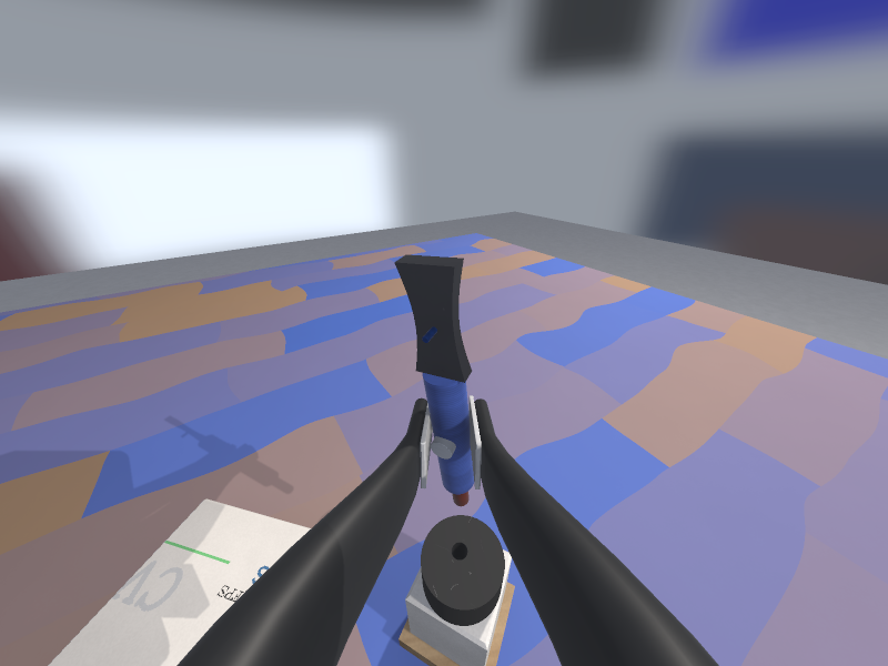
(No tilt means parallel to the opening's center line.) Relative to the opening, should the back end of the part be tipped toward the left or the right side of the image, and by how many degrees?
Toward the right side, 5 degrees
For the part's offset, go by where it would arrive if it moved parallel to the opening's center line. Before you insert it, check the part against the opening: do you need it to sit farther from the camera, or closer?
Closer
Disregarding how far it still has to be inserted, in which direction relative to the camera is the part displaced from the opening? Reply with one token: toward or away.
away
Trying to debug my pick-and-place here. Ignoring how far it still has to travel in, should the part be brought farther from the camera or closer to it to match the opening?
Closer
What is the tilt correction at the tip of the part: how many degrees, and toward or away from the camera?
3° toward the camera
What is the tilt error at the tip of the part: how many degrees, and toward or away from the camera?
3° away from the camera
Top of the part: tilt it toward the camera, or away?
Away
